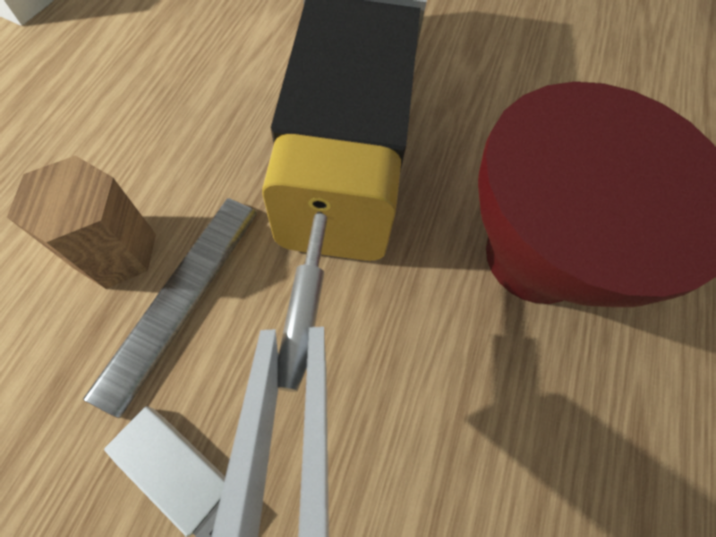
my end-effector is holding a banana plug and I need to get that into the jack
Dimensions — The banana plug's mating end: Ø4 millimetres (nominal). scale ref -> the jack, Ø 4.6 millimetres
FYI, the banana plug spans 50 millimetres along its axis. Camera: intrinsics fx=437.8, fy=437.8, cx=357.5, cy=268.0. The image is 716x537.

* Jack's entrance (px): [319, 204]
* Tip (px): [321, 215]
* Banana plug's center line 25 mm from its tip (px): [306, 294]
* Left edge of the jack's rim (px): [312, 203]
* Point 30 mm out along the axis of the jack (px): [302, 292]
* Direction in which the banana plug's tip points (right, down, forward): [0.13, -0.90, 0.42]
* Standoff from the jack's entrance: 7.9 mm
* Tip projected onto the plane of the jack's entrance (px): [325, 193]
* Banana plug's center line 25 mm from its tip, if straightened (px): [306, 294]
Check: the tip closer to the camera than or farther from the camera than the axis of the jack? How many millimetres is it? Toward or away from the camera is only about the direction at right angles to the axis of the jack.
6.8 mm closer
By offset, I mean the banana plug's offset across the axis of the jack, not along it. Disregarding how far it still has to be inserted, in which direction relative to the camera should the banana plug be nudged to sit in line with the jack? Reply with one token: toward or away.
away
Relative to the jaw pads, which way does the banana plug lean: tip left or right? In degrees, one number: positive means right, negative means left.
11
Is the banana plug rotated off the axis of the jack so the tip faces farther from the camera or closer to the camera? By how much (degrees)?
0°
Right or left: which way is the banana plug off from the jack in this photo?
It's off to the right.
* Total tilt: 0°
